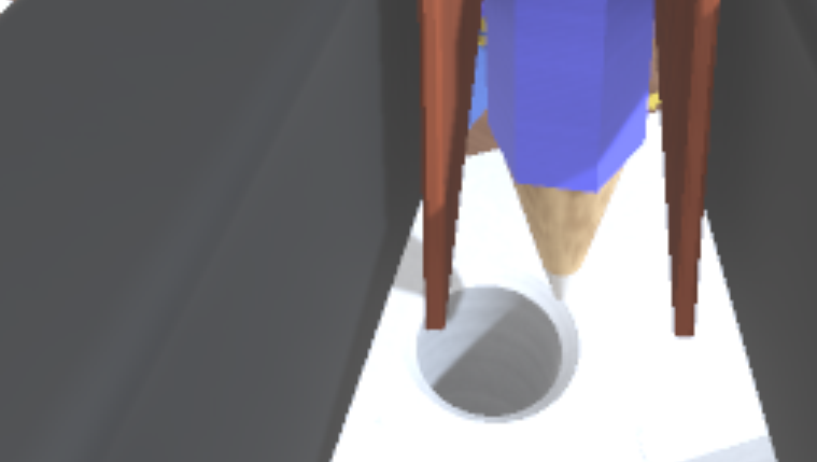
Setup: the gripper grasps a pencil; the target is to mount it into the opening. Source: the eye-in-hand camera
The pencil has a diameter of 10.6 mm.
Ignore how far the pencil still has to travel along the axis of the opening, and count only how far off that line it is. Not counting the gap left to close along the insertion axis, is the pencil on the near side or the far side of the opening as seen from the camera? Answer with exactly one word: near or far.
far

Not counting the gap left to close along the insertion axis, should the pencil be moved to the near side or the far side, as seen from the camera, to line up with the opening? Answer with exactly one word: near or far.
near

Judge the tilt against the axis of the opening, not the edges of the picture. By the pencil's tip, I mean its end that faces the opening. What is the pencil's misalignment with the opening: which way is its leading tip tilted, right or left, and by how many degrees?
Right, 7 degrees

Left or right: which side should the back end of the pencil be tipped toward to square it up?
Right

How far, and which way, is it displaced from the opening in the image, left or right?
4 mm right

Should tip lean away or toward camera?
toward

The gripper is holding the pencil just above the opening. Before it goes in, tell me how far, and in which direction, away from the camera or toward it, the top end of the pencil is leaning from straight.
2 degrees, toward the camera
